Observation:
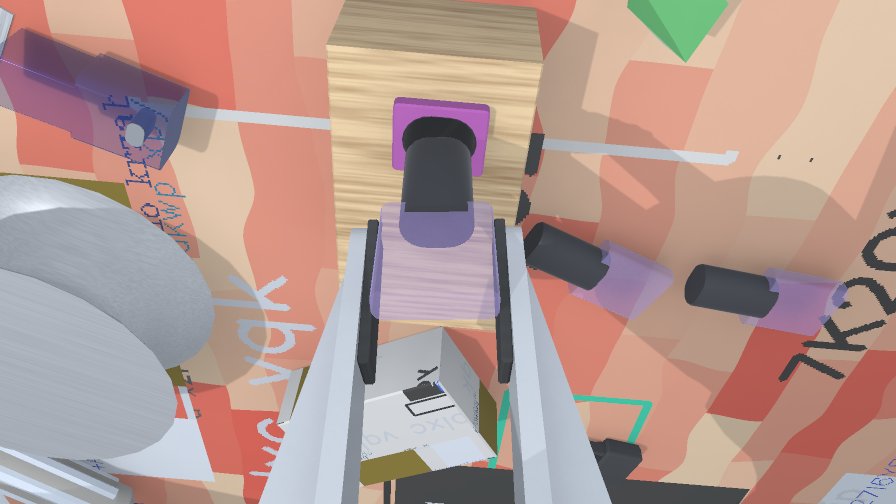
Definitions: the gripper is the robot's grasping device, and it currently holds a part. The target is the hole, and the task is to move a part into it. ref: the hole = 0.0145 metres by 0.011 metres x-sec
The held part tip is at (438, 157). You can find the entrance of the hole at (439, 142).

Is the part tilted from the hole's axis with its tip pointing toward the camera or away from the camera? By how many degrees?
1° away
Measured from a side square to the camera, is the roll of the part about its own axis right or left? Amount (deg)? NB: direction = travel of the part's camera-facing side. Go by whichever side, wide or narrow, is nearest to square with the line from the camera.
2° left
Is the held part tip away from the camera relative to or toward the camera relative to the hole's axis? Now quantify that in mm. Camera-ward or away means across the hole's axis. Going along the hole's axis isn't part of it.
1.9 mm away
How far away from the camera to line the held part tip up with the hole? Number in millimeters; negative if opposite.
-1.9
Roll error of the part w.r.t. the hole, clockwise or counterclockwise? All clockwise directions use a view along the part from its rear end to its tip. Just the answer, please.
counterclockwise
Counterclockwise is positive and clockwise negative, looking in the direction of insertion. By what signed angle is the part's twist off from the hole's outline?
+5°
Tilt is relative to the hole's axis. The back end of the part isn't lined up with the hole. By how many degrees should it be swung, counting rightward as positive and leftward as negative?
-2°
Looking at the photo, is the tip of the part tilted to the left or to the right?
To the left.
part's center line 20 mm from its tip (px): (436, 217)
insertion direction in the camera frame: [0.04, -0.66, 0.75]
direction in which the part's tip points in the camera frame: [0.00, -0.65, 0.76]
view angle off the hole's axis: 32°
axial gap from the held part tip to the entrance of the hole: 2.7 mm
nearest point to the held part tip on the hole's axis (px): (438, 149)
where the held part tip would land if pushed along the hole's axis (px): (438, 150)
